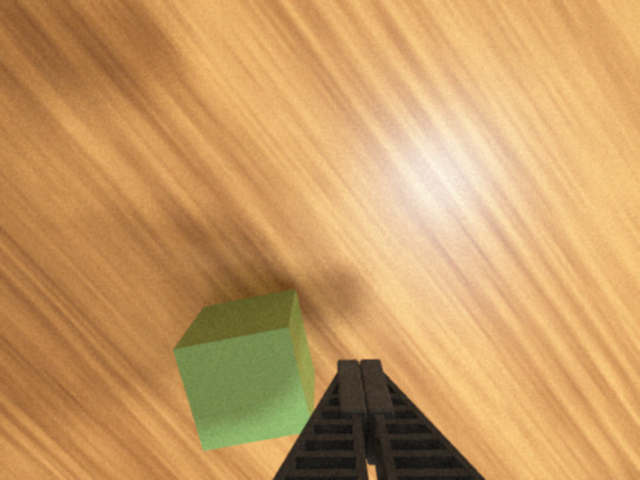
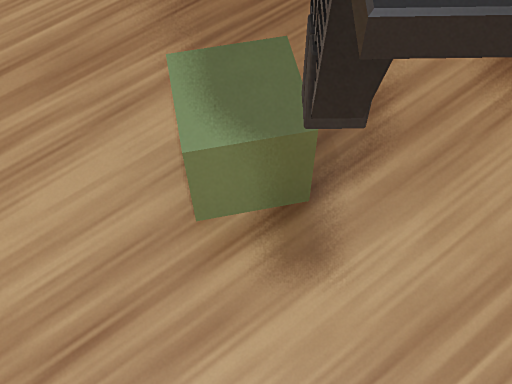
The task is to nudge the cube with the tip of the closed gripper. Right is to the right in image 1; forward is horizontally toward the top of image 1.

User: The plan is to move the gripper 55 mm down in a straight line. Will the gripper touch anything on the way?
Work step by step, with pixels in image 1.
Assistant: Path of the gripper's tip: (358, 382) to (348, 313)
Height above the table: 85 mm to 30 mm
Nothing is in the way.
Answer: No
